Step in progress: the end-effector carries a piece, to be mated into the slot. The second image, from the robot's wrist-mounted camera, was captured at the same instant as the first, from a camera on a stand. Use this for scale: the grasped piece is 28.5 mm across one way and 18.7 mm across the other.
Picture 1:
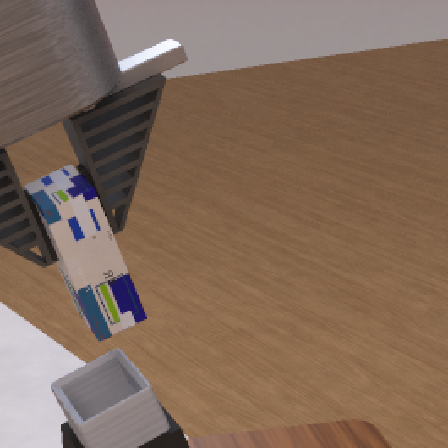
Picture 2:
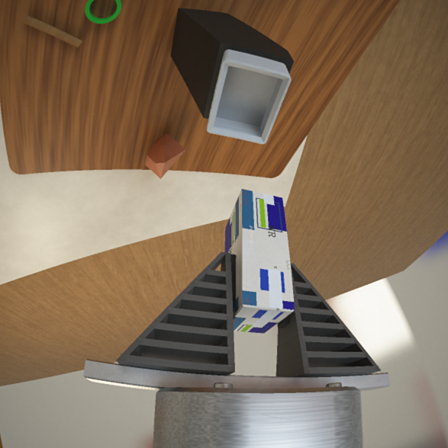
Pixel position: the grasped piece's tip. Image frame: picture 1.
(112, 315)

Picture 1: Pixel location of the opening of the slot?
(99, 384)

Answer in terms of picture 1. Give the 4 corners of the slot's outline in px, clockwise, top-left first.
(57, 383), (114, 352), (142, 386), (82, 419)

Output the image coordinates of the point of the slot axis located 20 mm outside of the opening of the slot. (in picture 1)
(79, 343)

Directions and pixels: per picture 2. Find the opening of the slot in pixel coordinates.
(246, 105)

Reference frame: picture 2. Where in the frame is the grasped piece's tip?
(252, 212)

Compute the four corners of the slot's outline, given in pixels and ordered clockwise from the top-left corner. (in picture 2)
(228, 66), (283, 80), (261, 139), (213, 128)

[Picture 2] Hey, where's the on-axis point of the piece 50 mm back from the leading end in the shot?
(255, 314)

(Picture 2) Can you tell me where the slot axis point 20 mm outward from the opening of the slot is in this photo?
(247, 124)

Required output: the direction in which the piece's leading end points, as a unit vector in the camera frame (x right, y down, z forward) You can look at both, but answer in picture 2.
[0.02, -0.88, 0.47]

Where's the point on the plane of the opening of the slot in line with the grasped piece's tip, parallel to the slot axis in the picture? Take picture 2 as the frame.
(250, 160)

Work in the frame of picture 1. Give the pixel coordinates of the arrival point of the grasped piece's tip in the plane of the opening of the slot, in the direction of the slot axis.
(153, 404)

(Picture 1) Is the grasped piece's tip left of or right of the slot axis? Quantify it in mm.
right, 15.5 mm

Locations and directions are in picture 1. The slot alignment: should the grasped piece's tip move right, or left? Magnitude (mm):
left, 15.5 mm

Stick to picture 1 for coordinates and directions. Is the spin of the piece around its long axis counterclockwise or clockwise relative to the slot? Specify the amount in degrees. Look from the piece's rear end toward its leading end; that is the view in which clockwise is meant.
clockwise, 2 degrees

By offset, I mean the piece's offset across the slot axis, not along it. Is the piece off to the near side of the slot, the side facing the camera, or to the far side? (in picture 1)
near

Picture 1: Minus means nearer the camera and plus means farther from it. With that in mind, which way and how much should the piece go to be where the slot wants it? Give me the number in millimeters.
+32.1 mm

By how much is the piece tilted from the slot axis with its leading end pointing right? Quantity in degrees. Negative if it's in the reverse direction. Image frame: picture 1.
-1

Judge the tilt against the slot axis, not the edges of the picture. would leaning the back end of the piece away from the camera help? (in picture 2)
no

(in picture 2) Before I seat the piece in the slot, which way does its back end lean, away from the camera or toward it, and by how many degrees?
Away from the camera, by 2 degrees.
